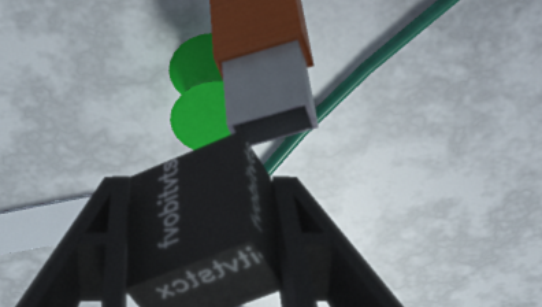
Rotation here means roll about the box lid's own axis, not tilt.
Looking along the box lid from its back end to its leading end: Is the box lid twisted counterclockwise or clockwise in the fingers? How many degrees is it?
counterclockwise, 29 degrees
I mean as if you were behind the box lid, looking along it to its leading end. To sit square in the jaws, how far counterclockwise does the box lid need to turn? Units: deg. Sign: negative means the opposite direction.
-29
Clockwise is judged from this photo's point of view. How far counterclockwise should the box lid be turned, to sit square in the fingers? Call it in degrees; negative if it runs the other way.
-29
